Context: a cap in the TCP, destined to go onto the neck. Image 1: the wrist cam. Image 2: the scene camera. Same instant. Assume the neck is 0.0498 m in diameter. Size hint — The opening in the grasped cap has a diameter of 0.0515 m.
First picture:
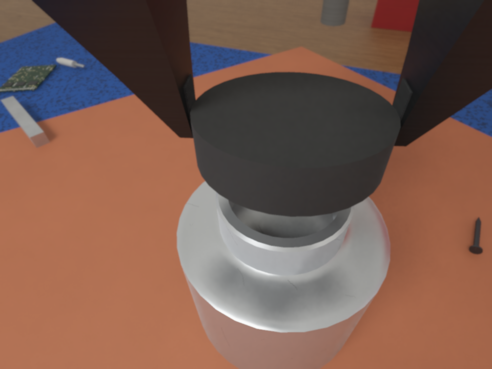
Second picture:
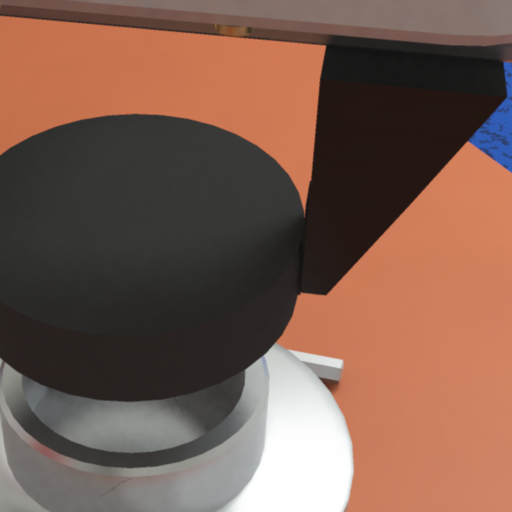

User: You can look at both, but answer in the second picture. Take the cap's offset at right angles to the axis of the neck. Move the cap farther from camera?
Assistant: No

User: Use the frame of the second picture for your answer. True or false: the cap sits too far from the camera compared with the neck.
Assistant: True

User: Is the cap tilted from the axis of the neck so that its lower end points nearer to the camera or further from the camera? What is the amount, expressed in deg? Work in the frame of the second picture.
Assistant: 4.9° further

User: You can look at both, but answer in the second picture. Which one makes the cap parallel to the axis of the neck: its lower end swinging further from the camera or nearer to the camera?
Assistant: Nearer

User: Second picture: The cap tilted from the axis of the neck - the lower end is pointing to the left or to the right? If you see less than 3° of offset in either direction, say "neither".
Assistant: neither

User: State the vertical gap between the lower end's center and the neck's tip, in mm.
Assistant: 19.7

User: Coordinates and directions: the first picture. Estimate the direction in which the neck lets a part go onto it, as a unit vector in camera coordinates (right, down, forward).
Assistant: [0.03, 0.71, 0.71]

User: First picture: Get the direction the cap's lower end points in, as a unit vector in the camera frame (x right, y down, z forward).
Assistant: [0.02, 0.77, 0.64]

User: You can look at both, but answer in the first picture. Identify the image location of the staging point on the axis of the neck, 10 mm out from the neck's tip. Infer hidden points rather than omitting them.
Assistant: (285, 170)

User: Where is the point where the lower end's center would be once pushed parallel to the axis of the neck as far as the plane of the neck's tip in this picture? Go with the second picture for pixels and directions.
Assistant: (136, 364)

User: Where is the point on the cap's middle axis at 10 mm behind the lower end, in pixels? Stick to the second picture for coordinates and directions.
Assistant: (132, 235)

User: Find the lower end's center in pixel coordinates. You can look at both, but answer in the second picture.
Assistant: (134, 279)

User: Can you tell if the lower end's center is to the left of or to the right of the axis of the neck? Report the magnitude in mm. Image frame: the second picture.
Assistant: 0.4 mm right

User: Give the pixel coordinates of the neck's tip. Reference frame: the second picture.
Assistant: (133, 371)

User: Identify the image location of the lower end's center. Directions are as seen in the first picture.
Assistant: (287, 151)

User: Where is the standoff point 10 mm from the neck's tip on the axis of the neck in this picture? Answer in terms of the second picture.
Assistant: (133, 329)

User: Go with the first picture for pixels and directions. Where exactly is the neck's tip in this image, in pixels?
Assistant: (283, 191)

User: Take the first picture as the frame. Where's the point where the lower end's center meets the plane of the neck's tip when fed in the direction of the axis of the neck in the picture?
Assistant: (283, 195)

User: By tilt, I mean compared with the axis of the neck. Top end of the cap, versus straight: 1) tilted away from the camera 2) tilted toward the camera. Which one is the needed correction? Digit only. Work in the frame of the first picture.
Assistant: 2

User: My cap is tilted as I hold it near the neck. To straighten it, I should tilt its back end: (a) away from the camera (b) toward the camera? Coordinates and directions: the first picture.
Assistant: b
